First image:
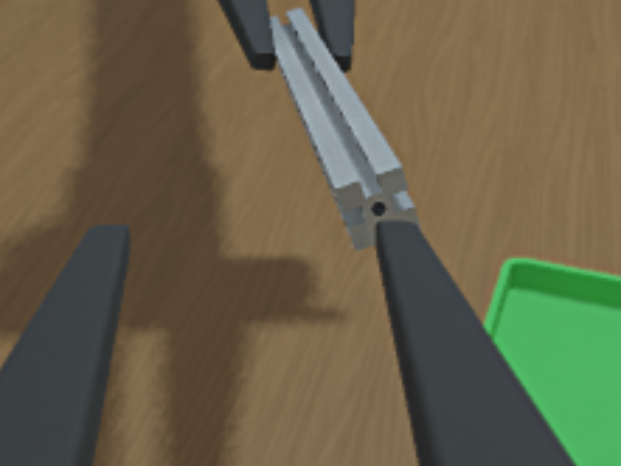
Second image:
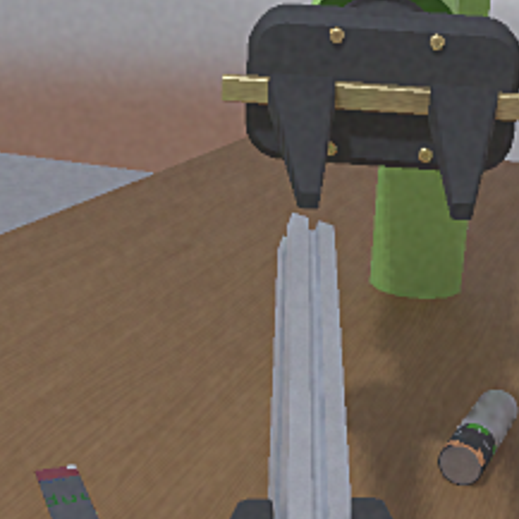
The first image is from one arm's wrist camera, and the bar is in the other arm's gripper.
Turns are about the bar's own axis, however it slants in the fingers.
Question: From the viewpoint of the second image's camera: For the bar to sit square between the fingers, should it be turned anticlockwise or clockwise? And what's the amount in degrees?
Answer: 21 degrees anticlockwise

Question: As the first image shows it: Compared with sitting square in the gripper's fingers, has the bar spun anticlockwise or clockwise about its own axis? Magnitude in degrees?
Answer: 21 degrees anticlockwise

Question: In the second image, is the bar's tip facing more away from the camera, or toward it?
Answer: Away

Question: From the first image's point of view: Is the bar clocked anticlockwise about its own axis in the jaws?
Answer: Yes

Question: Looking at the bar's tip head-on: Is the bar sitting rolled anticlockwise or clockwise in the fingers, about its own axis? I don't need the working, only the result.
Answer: Anticlockwise
